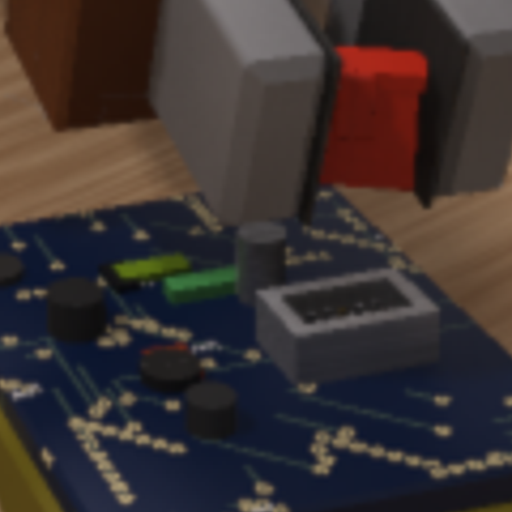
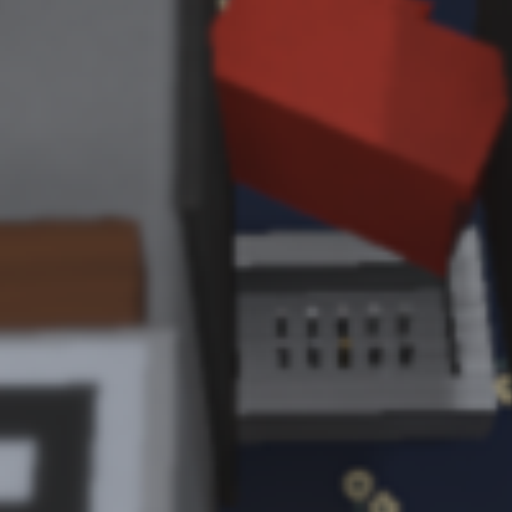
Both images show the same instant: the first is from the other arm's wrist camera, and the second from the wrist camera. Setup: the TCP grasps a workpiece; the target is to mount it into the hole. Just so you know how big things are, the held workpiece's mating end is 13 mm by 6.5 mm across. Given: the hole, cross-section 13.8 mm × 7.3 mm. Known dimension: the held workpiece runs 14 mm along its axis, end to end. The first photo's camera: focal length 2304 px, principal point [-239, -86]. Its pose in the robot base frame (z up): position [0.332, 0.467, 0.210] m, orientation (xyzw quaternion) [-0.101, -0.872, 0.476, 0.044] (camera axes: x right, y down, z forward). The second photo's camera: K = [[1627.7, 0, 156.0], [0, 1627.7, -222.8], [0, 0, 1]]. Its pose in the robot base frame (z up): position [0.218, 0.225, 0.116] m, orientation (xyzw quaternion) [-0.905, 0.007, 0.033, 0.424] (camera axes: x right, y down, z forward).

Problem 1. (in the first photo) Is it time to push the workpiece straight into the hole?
Not yet. Twist the workpiece 28.1° counterclockwise, as seen from its rear end. Shift the workpiece 0.7 mm left and 2.3 mm away from the camera. Then push it straight in.

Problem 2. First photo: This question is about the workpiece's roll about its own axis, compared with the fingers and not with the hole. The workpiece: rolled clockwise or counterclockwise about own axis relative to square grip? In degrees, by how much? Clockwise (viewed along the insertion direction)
28.1° clockwise
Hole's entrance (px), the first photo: [346, 300]
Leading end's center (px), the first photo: [354, 176]
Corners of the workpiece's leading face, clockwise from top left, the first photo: [297, 159], [413, 169], [412, 193], [294, 183]
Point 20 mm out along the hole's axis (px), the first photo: [348, 146]
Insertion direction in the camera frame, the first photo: [0.07, 0.94, 0.33]
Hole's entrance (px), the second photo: [345, 319]
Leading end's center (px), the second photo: [357, 177]
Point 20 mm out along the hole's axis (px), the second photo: [354, 199]
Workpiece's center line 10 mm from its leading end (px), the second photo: [357, 101]
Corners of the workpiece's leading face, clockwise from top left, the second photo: [277, 83], [489, 175], [444, 280], [227, 179]
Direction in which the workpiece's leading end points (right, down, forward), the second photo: [0.10, 0.59, 0.80]
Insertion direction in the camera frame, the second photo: [0.07, 0.59, 0.81]
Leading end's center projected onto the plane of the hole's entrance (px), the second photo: [349, 282]
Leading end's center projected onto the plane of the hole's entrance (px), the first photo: [352, 310]

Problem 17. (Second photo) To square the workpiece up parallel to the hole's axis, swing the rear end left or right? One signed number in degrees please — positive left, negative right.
-1.8
